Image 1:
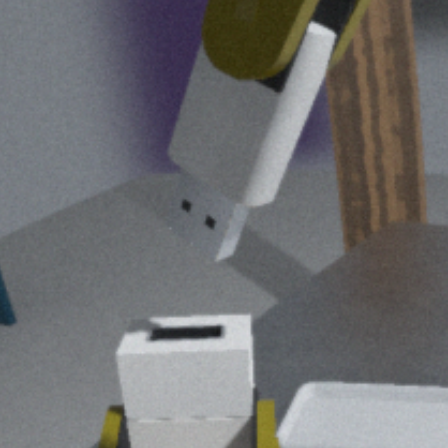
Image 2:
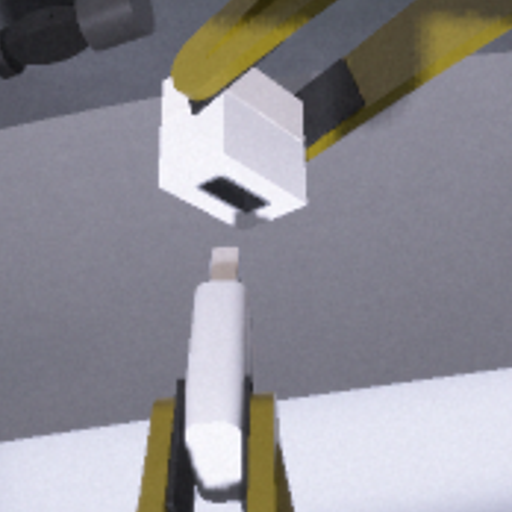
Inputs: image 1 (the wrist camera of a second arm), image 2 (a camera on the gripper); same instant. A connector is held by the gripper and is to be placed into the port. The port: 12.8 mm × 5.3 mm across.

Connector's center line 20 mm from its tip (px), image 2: (224, 360)
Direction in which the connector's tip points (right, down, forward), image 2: [-0.06, -0.76, 0.64]
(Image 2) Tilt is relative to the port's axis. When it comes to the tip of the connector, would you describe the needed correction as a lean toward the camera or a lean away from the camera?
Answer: Toward
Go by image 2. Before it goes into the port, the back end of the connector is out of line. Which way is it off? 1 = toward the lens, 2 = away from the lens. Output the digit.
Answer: 1
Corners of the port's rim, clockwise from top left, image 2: (198, 186), (221, 175), (268, 203), (246, 213)
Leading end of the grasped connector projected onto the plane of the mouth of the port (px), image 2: (228, 183)
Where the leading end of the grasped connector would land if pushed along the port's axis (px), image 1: (205, 336)
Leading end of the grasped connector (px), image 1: (197, 239)
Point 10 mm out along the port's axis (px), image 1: (181, 280)
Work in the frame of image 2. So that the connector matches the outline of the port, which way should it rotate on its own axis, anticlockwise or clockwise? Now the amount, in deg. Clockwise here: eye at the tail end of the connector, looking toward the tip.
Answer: Anticlockwise, 36°
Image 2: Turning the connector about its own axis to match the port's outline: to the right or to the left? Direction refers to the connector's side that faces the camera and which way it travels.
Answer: Left
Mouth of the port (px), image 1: (186, 333)
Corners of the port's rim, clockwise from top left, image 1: (153, 328), (222, 325), (221, 337), (148, 340)
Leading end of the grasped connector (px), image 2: (229, 275)
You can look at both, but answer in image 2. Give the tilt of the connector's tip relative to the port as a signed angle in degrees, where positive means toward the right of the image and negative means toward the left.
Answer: +3°
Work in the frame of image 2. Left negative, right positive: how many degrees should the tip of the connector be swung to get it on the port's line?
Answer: -3°
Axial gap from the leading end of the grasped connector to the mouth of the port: 18 mm
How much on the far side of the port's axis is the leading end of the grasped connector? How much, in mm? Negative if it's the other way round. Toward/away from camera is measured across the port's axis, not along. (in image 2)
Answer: -4
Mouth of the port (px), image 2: (234, 195)
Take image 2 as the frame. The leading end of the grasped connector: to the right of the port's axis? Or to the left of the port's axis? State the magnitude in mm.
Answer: Left, 1 mm
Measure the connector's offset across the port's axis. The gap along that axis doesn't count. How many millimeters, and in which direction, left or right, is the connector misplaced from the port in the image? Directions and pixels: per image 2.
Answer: 1 mm, left
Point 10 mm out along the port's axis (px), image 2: (234, 244)
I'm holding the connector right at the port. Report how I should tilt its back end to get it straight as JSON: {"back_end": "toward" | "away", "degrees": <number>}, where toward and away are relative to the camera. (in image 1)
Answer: {"back_end": "away", "degrees": 17}
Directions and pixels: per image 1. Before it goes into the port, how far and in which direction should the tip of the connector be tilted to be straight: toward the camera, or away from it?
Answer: 17° toward the camera
